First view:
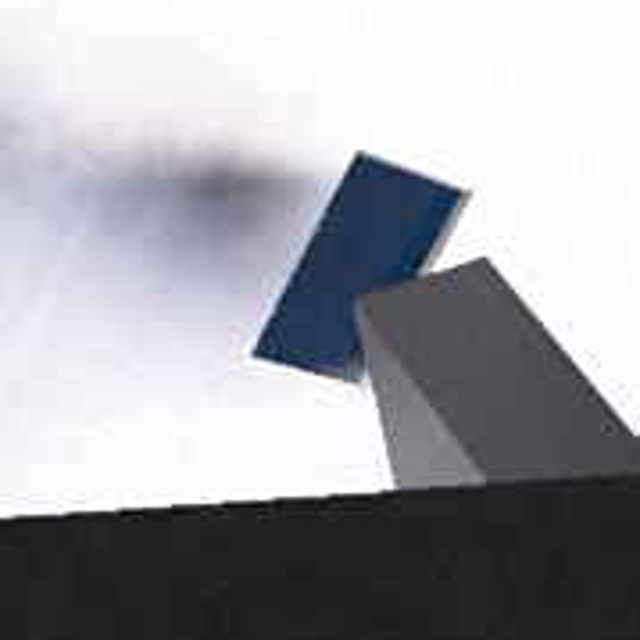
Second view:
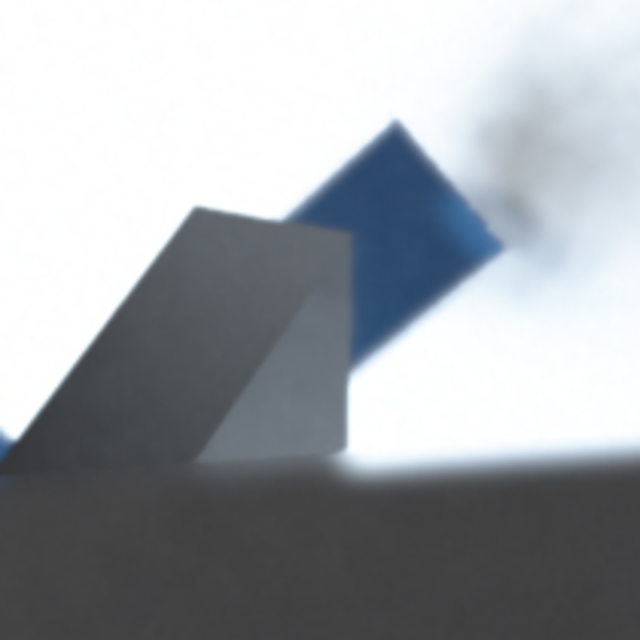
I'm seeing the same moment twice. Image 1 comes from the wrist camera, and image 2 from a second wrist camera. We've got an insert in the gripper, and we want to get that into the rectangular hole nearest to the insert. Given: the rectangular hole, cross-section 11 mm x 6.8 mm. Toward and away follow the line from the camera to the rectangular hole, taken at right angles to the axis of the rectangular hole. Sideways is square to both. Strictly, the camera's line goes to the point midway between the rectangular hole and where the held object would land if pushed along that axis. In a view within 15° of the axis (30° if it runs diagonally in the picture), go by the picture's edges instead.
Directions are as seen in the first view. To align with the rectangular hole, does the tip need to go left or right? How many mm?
0.6 mm right
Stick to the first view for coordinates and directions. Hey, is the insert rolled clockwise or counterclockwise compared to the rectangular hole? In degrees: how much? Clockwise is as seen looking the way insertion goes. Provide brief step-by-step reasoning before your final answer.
Across its tip, its midline runs from (371, 394) to (499, 349)
Matched to the rectangular hole, that would run from (378, 351) to (491, 391)
So it's rolled about 41° counterclockwise
Answer: 41° counterclockwise
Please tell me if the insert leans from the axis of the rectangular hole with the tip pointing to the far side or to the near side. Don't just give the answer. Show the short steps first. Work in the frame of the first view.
If it were straight, the insert would be seen about 45° from end-on
It's seen about 37° from end-on
Its rear end leans 45 - 37 = 8° to the near side, so its tip points to the far side
Answer: far side
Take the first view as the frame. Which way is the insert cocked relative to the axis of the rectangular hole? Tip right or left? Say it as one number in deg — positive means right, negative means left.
4
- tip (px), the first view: (435, 371)
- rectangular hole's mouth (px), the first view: (361, 277)
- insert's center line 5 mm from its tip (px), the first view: (477, 427)
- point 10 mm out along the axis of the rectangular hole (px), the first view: (470, 388)
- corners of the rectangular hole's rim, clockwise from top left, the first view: (359, 156), (467, 194), (362, 390), (253, 361)
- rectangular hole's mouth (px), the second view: (360, 260)
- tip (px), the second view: (277, 329)
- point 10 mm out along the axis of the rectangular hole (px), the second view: (235, 369)
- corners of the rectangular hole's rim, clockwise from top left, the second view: (228, 265), (391, 120), (501, 254), (331, 389)
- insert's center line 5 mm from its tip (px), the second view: (227, 401)
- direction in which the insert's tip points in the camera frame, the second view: [0.45, -0.66, 0.60]
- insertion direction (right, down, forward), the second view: [0.57, -0.55, 0.61]
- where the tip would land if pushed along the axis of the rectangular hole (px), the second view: (369, 249)
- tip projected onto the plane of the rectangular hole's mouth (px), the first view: (356, 290)
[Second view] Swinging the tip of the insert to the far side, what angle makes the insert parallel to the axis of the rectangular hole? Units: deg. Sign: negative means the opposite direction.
-1
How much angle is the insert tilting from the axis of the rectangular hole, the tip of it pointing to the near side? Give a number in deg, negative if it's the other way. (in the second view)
-1
